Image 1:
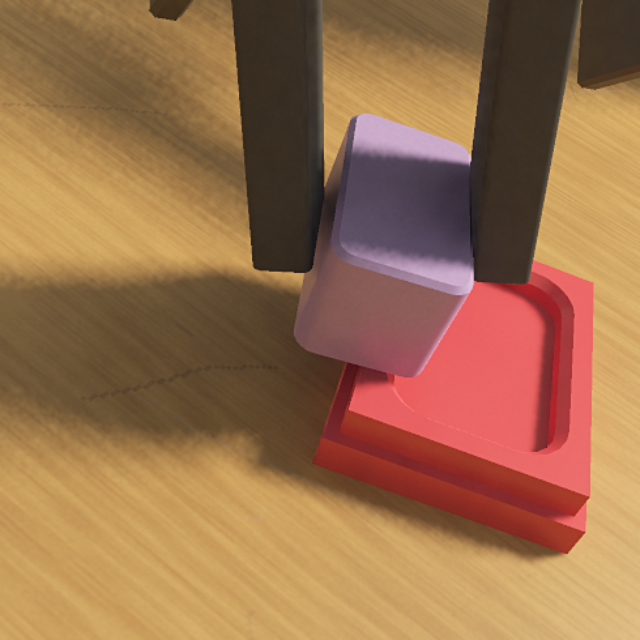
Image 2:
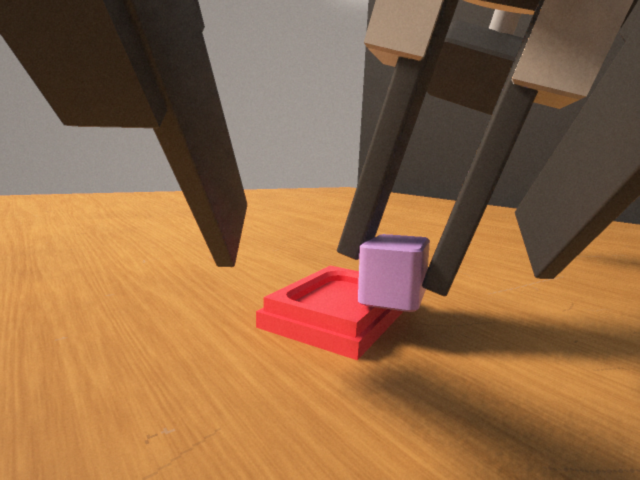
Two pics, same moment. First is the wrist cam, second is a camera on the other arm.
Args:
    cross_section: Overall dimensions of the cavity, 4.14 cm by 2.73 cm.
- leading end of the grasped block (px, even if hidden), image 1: (365, 287)
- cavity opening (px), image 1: (488, 337)
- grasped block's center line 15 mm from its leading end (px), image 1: (396, 222)
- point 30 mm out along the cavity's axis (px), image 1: (564, 199)
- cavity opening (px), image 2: (340, 288)
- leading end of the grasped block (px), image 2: (394, 295)
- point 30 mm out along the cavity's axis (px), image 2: (344, 215)
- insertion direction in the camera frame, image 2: [-0.04, 0.98, 0.22]
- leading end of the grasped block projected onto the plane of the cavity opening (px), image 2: (394, 299)
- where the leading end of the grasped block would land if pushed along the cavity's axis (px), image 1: (362, 293)
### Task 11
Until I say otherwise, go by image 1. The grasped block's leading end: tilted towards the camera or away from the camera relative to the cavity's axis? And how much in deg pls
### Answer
3° away
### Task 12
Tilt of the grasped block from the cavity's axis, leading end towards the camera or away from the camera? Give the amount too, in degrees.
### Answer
3° away
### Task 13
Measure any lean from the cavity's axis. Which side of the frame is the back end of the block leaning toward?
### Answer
Right
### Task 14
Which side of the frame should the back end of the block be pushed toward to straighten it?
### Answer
Left
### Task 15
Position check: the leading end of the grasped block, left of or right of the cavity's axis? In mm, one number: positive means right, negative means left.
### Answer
-22
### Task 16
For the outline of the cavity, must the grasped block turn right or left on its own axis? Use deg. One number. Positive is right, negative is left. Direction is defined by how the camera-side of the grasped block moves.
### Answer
-9
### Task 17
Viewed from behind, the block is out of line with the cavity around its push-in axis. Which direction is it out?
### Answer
Counterclockwise
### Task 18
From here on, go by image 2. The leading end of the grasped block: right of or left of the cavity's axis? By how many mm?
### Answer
21 mm right
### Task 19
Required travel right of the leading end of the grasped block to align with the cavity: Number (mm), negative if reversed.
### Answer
-21
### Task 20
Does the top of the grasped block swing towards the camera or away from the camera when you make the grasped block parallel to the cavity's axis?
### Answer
towards
